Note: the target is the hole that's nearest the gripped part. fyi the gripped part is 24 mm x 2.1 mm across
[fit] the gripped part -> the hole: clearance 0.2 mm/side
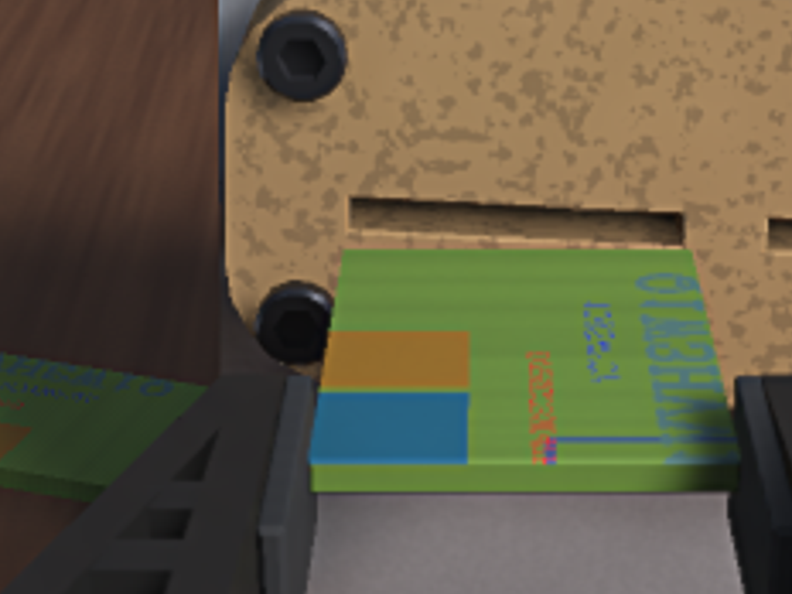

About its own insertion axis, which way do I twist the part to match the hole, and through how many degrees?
Clockwise, through 3 degrees.
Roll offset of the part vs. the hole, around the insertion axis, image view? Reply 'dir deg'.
ccw 3
